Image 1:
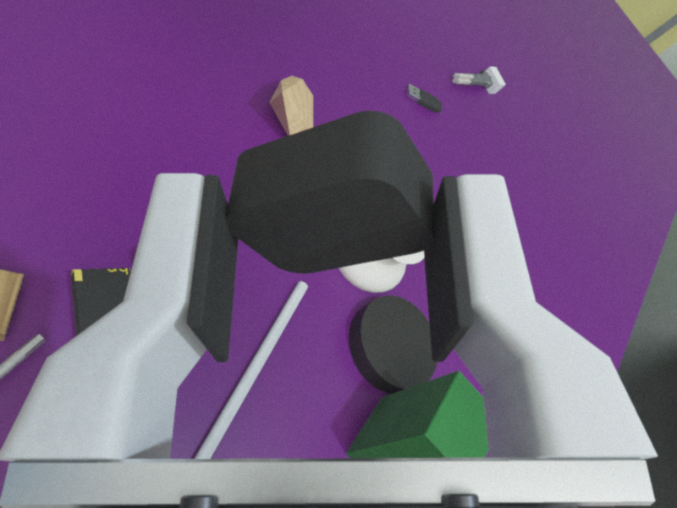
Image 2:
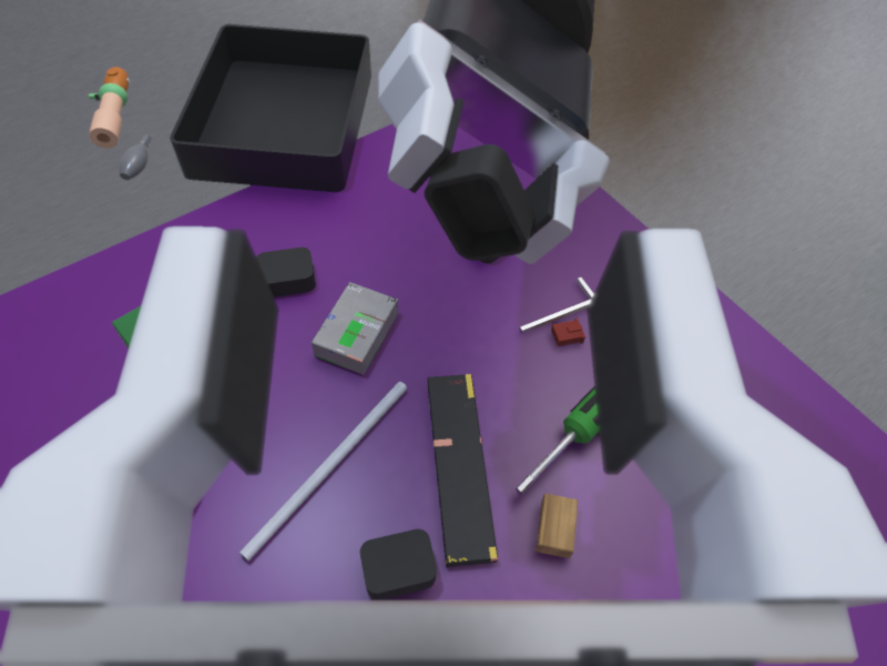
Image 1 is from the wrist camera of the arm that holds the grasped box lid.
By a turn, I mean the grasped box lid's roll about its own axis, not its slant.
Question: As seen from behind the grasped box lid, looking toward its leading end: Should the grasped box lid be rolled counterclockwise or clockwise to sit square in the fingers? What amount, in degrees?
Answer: 30° clockwise
